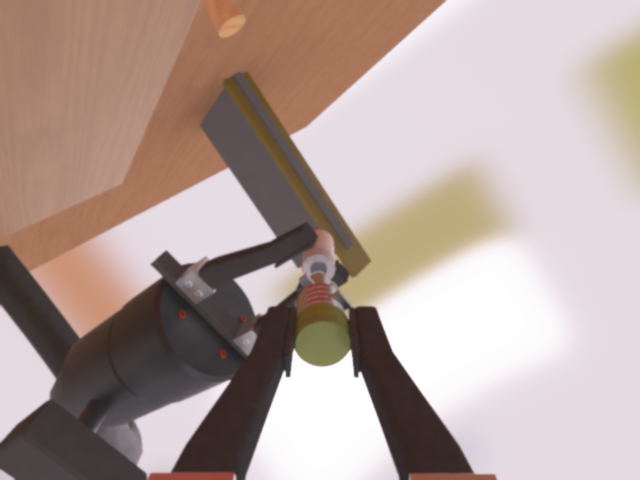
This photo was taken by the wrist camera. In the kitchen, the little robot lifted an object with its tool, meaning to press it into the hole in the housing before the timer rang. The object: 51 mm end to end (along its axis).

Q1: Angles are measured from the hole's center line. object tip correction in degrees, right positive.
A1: 2
